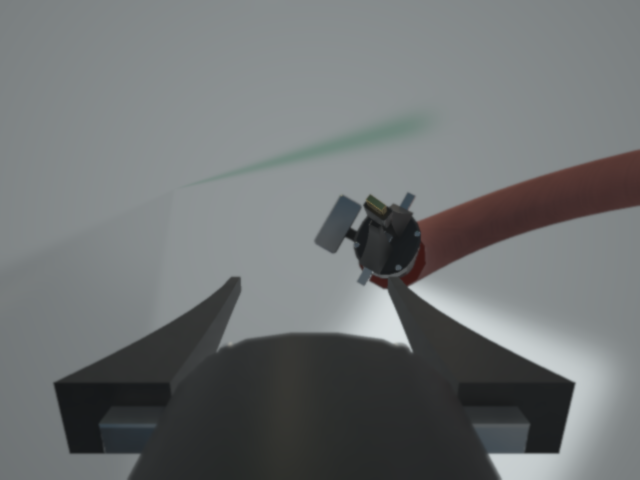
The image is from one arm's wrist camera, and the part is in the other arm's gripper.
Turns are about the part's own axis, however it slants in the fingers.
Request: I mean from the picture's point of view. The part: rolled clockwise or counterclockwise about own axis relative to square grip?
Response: Clockwise
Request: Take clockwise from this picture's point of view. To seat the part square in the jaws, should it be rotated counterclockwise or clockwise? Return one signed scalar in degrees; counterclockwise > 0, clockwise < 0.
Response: 9
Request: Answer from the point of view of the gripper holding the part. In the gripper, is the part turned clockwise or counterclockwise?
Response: Counterclockwise
